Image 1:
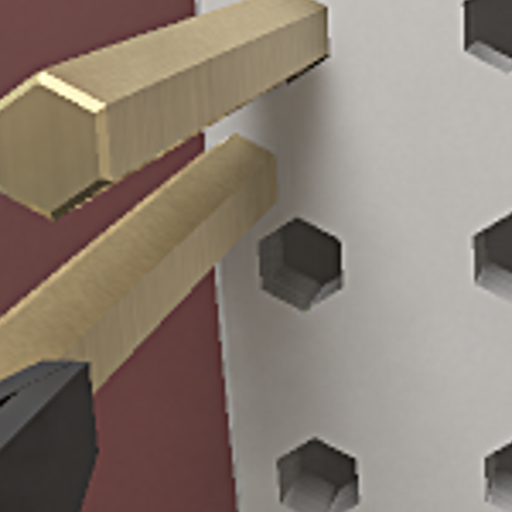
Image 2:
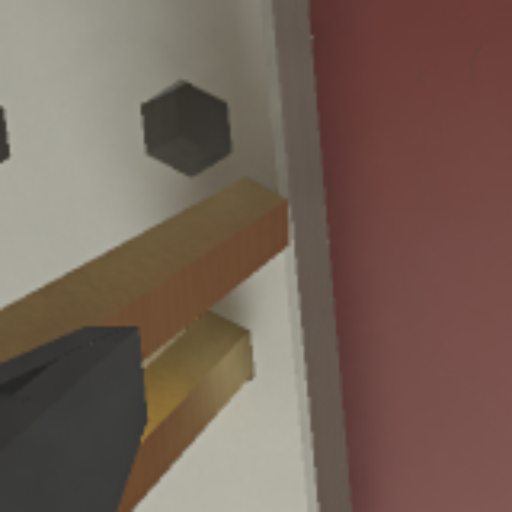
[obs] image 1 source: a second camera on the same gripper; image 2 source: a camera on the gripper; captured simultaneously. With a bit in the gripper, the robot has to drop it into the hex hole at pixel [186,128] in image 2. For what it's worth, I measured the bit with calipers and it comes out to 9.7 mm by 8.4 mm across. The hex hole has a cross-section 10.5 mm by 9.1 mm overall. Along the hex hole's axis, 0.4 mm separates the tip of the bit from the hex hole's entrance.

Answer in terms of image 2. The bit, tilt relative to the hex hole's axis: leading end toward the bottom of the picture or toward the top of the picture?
down
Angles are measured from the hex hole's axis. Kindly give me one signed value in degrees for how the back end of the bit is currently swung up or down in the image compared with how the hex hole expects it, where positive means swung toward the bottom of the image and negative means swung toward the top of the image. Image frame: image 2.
-4°
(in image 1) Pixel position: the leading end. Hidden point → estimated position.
[240, 176]
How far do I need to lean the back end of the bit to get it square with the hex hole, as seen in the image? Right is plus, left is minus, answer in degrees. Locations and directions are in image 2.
-2°
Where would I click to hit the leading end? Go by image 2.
[250, 221]
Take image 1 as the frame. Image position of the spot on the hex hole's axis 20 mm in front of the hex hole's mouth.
[258, 313]
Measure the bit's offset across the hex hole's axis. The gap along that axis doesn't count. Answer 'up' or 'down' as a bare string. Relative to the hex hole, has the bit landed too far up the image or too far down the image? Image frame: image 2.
down
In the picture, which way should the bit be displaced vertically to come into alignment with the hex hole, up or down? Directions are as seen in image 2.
Up
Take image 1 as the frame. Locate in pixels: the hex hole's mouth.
[300, 264]
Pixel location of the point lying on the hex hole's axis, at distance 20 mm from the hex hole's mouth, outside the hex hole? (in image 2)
[119, 164]
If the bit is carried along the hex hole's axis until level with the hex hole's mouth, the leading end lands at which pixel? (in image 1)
[241, 175]
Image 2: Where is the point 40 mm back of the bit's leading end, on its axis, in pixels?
[134, 297]
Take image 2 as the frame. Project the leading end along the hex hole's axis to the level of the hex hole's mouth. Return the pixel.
[251, 220]
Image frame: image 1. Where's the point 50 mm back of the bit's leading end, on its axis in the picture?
[69, 333]
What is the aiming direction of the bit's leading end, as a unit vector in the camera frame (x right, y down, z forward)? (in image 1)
[0.04, -0.33, 0.94]
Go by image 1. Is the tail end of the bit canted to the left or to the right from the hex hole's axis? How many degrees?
left, 2 degrees
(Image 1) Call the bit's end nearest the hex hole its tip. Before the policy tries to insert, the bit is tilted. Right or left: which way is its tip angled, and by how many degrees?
Right, 2 degrees
